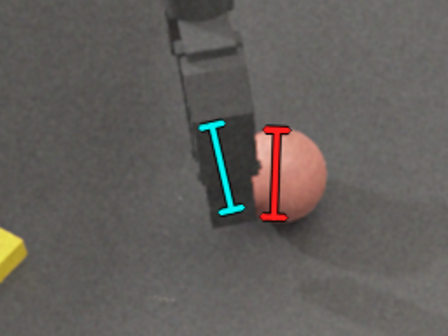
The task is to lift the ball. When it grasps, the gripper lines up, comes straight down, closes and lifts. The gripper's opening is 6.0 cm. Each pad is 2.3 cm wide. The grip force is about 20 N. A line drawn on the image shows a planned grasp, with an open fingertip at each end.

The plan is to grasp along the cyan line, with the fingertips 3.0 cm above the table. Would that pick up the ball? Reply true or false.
false
